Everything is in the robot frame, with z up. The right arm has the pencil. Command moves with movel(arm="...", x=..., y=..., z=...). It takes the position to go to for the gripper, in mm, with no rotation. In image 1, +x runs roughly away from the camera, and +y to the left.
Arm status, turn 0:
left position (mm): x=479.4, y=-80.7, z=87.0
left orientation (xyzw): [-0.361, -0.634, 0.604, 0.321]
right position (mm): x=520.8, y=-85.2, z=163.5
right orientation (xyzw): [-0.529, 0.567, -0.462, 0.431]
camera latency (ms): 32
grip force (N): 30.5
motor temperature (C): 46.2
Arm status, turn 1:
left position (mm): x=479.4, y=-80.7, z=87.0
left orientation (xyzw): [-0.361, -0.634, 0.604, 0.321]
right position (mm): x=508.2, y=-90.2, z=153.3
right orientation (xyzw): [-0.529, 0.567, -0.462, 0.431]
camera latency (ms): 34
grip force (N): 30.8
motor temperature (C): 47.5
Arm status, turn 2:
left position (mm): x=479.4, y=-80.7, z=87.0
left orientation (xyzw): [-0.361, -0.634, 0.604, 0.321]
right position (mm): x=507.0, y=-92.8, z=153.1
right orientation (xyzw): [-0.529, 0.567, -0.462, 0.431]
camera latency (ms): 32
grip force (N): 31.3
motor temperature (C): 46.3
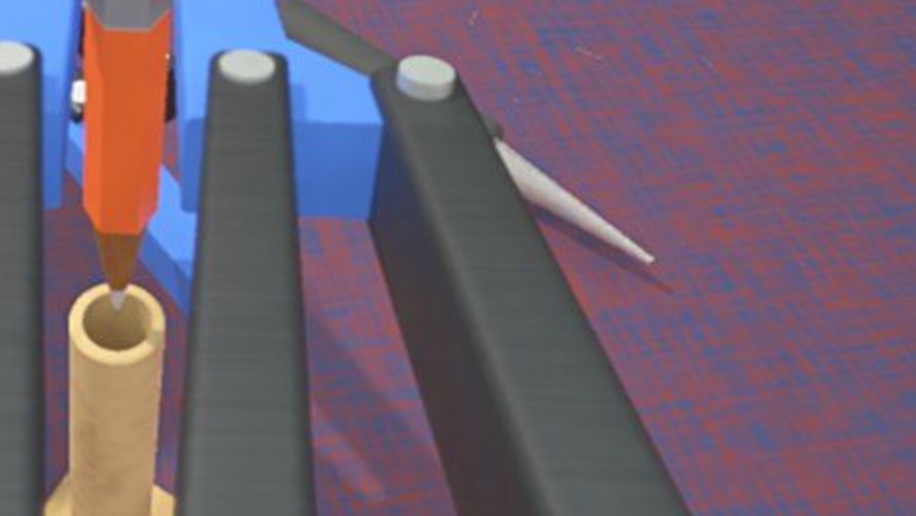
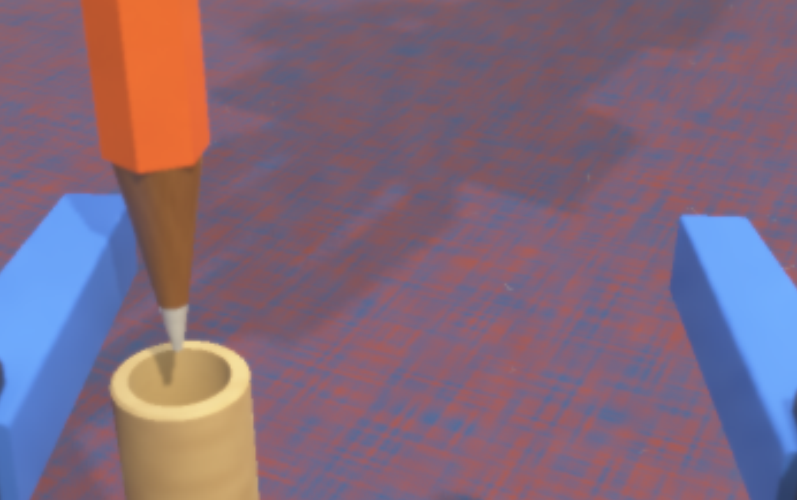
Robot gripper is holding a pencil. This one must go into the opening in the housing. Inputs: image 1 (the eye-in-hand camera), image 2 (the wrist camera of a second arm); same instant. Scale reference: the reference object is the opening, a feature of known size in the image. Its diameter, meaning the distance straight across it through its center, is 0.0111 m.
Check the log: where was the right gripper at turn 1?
x=508.2, y=-90.2, z=153.3
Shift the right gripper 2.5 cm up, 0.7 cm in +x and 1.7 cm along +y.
movel(arm="right", x=514.0, y=-75.8, z=178.1)
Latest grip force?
31.3 N
